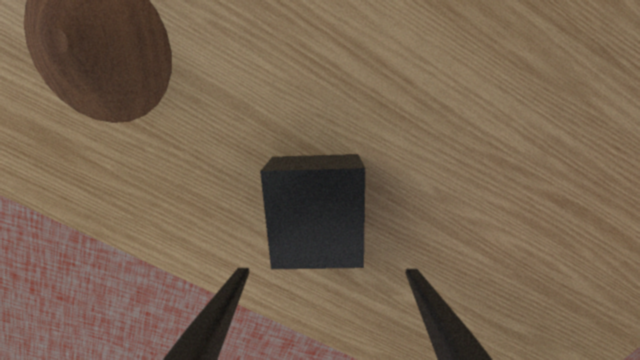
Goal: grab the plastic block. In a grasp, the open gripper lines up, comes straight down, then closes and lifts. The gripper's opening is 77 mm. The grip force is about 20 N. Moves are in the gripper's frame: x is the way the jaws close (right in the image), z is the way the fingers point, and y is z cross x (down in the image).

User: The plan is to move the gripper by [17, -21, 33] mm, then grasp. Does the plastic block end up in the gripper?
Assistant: No

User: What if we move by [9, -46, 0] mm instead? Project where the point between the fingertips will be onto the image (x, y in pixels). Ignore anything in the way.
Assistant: [347, 183]

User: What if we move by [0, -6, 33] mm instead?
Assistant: [327, 228]

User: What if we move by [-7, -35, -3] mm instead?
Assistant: [310, 208]

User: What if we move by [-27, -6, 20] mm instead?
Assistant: [278, 238]

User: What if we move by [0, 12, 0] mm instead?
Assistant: [326, 291]

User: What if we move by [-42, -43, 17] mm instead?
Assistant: [244, 178]

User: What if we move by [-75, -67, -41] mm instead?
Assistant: [58, 160]
